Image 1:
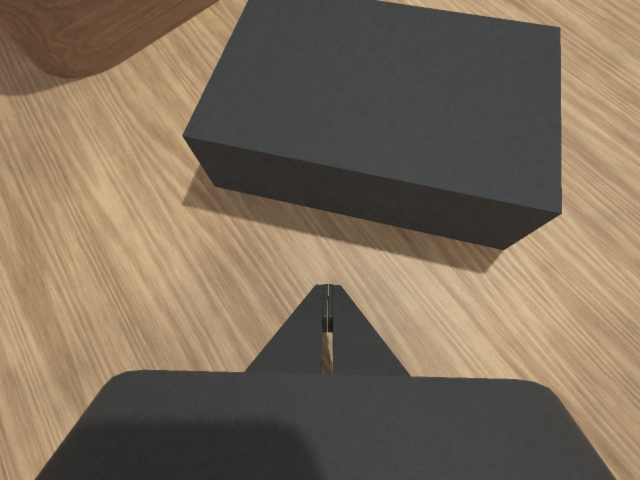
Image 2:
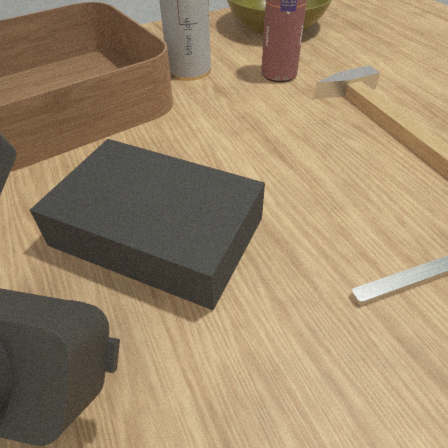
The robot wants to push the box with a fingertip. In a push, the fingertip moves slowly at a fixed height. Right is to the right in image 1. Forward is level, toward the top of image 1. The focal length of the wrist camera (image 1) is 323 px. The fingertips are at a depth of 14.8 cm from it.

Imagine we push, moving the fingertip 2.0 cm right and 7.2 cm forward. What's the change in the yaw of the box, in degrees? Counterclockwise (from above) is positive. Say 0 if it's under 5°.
0

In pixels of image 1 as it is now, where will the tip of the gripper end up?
(364, 157)

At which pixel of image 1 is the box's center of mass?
(376, 112)

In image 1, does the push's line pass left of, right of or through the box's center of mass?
Through it
